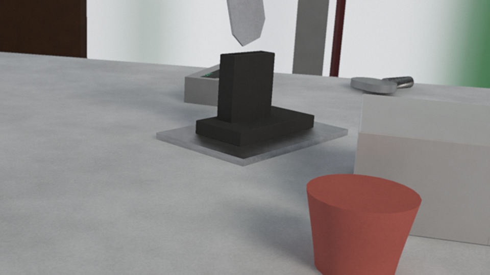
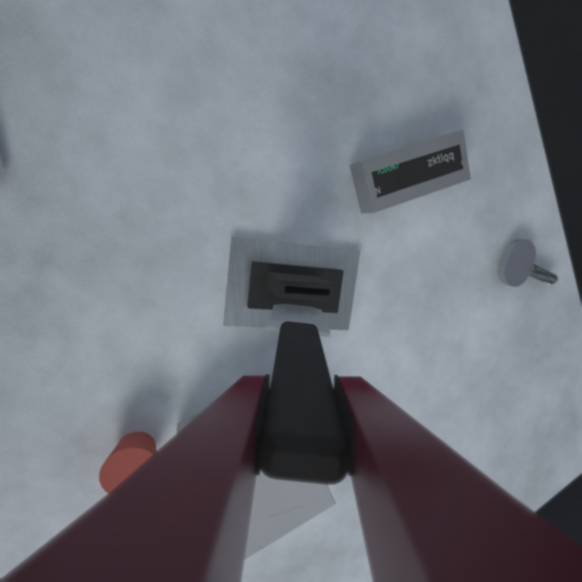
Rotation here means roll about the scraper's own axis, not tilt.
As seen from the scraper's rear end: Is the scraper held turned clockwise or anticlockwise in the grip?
Clockwise
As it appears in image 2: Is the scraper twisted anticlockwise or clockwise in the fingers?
Clockwise
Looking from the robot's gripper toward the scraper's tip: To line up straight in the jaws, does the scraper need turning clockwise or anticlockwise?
Anticlockwise
